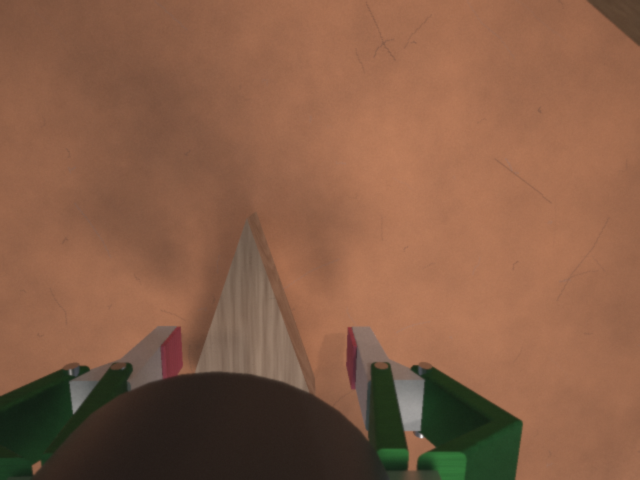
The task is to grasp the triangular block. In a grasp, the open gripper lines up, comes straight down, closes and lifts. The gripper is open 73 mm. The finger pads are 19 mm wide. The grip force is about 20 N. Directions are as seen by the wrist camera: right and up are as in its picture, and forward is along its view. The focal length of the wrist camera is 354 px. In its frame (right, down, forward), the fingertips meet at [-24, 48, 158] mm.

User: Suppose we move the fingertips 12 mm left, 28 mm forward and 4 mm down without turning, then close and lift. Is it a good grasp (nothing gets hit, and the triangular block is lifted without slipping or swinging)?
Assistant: Yes
